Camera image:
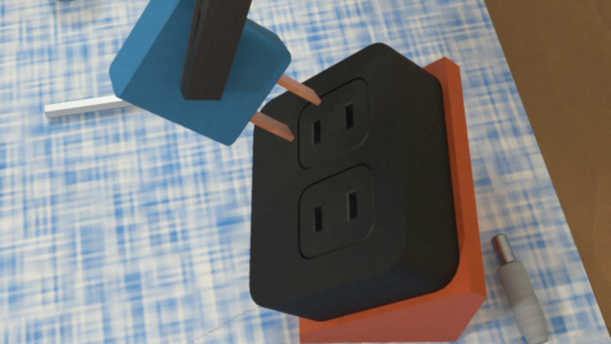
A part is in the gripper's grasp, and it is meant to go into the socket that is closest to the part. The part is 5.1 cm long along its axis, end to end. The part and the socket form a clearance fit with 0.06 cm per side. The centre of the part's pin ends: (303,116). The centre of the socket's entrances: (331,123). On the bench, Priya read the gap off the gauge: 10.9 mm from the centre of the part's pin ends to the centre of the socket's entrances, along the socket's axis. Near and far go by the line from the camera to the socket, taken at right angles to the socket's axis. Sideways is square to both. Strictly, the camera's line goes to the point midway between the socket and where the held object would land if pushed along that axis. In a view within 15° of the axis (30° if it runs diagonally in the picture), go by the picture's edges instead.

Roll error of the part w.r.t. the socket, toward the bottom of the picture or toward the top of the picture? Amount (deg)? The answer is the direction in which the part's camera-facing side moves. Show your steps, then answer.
Across its leading end, its midline runs from (288,136) to (318,96)
Matched to the socket, that would run from (286,126) to (320,106)
So it's rolled about 32° toward the top of the picture
Answer: 32 degrees up
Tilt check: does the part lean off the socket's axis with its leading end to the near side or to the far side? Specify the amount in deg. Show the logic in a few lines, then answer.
If it were straight, the part would be seen about 52° from end-on
It's seen about 57° from end-on
Its back end leans 57 - 52 = 5° to the far side, so its leading end points to the near side
Answer: 5 degrees to the near side
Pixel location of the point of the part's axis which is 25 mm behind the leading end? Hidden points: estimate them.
(230,79)
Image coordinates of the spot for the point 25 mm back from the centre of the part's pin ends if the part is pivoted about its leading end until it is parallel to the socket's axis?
(234,81)
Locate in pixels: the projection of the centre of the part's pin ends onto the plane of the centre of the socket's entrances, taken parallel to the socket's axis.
(330,129)
